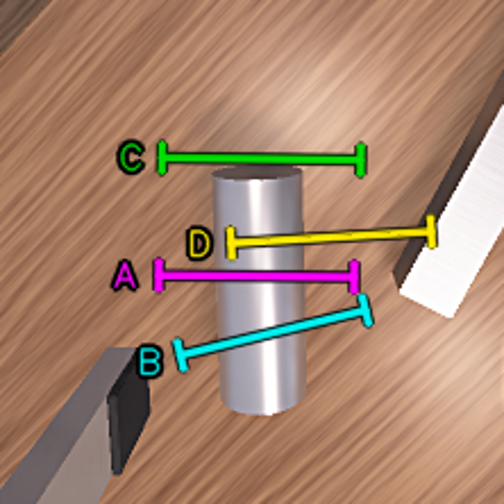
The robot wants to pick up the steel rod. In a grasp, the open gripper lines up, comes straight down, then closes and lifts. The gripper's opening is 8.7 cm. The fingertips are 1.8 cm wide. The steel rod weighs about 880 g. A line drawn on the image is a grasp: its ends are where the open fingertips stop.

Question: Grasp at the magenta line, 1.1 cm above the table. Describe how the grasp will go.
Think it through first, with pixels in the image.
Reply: Open fingertips: (158, 275) and (354, 277)
Way in: clear.
The fingers overlap it by 2.7 cm from their tips.
Width at the pads: 3.8 cm
Once gripped, the pads press on it head-on.
Weight: about 880 g
Center of mass: (260, 283), 0.0 cm horizontally from the middle of where it's gripped
The pads can hold that.
Answer: It's held firmly, and lifts cleanly.
